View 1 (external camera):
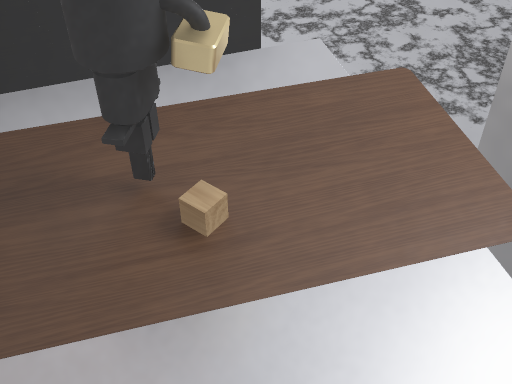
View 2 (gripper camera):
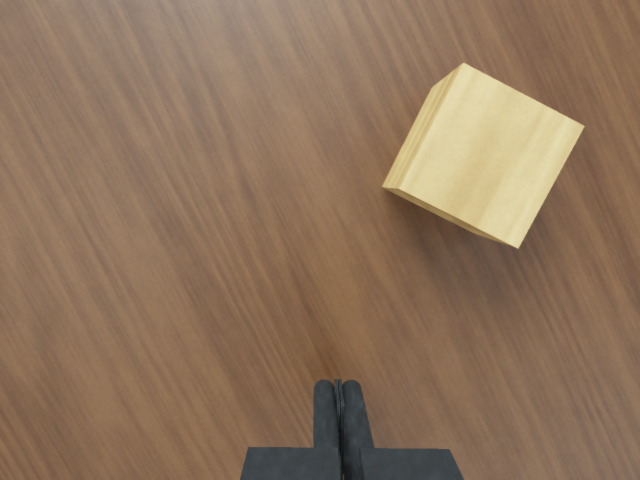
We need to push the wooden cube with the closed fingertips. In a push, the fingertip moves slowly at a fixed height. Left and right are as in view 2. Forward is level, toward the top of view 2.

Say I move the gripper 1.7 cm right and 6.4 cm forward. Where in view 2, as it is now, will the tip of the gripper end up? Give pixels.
[411, 154]

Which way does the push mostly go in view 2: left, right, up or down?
up

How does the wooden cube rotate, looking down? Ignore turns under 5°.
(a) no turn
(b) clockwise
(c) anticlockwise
b

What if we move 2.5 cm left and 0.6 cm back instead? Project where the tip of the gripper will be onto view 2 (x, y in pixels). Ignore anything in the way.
[238, 436]

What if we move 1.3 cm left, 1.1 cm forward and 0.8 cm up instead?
[282, 384]

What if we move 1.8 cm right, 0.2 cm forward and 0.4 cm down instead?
[404, 398]
